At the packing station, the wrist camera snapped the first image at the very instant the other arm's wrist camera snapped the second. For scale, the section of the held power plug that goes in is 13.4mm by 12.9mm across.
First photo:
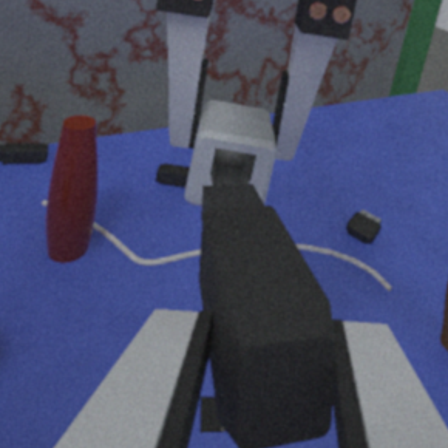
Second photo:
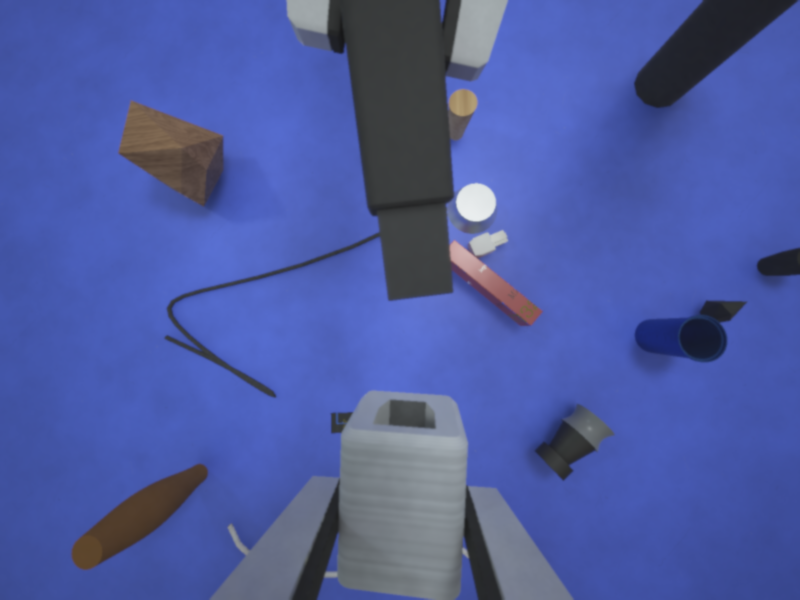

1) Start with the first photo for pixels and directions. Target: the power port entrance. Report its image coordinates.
[231, 171]
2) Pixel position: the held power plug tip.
[226, 210]
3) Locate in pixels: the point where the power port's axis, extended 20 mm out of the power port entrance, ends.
[230, 206]
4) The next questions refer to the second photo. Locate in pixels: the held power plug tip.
[417, 291]
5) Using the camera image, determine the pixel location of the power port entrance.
[406, 412]
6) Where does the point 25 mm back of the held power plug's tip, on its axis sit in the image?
[404, 169]
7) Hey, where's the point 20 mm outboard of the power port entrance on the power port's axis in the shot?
[409, 327]
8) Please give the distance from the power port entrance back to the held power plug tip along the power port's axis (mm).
28 mm
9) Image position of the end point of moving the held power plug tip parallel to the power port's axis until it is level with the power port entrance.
[411, 419]
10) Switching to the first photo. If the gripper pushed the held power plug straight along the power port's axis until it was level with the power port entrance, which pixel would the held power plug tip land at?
[229, 160]
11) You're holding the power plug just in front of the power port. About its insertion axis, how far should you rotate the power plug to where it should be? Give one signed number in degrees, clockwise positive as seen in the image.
+8°
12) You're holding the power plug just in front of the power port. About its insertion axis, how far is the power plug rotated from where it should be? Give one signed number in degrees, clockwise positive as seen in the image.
-8°
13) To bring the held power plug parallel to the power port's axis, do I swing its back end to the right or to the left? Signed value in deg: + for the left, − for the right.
9
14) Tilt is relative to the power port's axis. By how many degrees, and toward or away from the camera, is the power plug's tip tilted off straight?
8 degrees, away from the camera.
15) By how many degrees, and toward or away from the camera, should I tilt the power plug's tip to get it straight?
8 degrees, toward the camera.
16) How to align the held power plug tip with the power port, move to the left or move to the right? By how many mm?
Right, 1 mm
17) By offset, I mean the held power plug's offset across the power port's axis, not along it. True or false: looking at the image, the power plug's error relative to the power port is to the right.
False
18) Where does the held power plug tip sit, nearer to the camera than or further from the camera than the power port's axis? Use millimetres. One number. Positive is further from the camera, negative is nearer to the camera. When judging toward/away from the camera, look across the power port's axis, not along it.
-4
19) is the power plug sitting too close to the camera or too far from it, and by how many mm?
too close to the camera, 4 mm
